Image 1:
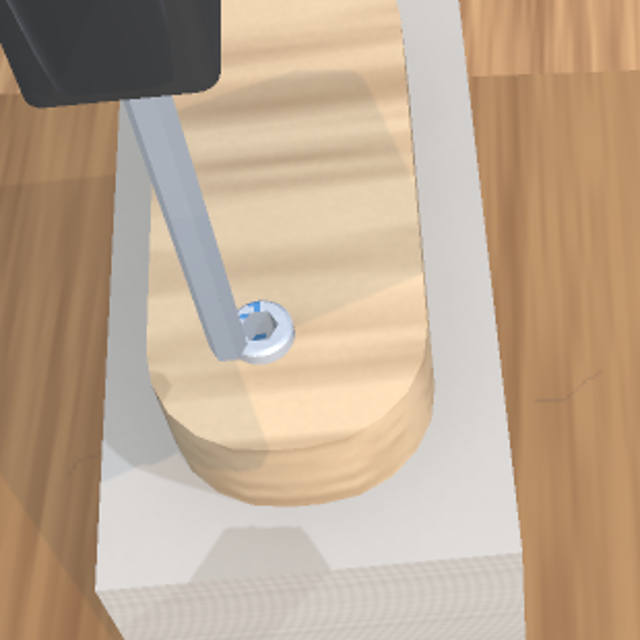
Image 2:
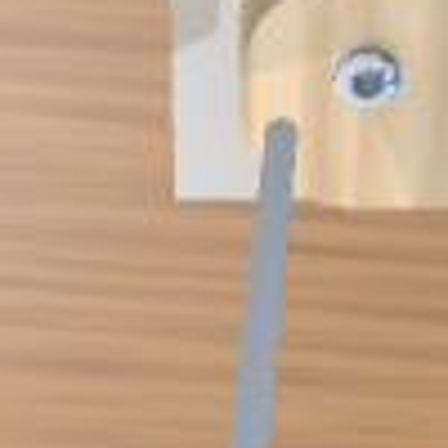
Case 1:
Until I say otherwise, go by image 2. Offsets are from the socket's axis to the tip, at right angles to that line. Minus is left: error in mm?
-8.0 mm

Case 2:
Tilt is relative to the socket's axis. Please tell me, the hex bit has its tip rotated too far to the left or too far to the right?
Too far to the right.

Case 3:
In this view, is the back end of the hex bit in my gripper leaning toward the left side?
Yes

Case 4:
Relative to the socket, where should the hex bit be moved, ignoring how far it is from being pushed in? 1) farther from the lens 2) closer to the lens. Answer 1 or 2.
1

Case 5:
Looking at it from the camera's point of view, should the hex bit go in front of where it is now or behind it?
behind

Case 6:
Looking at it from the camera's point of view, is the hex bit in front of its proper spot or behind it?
front
